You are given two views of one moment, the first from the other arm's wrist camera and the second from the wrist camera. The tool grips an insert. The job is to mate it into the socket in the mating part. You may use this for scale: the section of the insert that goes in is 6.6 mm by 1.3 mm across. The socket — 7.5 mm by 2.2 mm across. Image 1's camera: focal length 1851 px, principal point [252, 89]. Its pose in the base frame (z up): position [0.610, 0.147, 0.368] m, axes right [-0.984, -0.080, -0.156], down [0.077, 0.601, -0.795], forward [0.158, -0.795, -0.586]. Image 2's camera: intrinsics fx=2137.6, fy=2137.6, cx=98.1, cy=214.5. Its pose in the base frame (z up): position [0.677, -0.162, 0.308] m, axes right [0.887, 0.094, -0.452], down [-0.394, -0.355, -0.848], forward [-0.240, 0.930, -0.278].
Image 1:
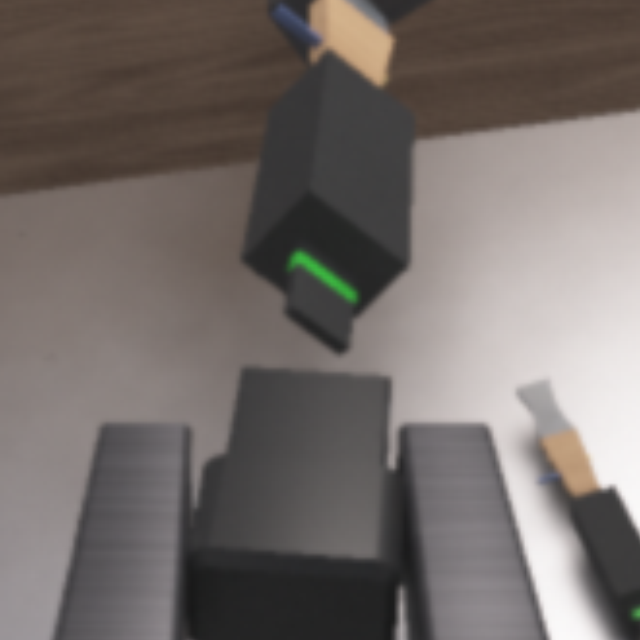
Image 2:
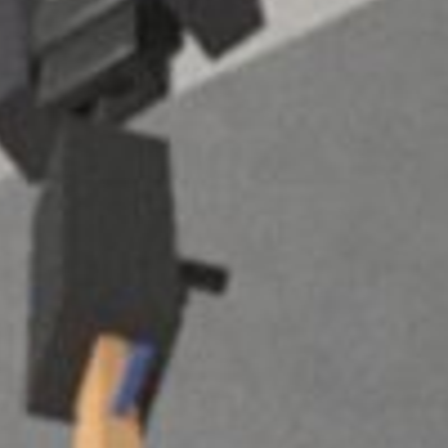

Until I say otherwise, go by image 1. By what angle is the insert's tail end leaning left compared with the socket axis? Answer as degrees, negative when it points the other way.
+1
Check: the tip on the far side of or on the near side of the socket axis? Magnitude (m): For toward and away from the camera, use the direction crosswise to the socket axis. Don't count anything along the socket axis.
0.0012 m to the near side
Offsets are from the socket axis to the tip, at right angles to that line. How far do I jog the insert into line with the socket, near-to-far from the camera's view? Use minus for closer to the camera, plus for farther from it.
+1.2 mm
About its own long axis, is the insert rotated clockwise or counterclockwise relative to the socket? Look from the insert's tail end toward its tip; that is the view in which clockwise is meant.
Counterclockwise
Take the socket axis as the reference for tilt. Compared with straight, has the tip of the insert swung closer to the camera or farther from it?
closer
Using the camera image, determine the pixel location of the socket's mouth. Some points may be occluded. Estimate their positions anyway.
[316, 402]
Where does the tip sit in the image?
[317, 331]
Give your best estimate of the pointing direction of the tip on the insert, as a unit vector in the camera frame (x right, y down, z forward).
[-0.09, 0.44, -0.90]
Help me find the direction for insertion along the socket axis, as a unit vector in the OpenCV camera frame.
[-0.11, 0.48, -0.87]
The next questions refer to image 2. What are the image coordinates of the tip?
[98, 124]
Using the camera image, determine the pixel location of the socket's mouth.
[103, 101]
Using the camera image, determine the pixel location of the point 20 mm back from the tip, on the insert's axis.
[100, 230]
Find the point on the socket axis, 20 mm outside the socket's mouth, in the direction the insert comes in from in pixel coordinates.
[97, 195]
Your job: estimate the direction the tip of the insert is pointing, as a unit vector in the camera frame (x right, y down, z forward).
[-0.01, -0.51, 0.86]
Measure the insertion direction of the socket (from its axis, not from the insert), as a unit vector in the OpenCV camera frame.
[0.03, -0.48, 0.88]
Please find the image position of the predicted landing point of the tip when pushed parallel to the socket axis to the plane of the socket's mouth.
[101, 89]
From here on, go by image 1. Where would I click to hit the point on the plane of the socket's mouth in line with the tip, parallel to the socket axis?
[309, 389]
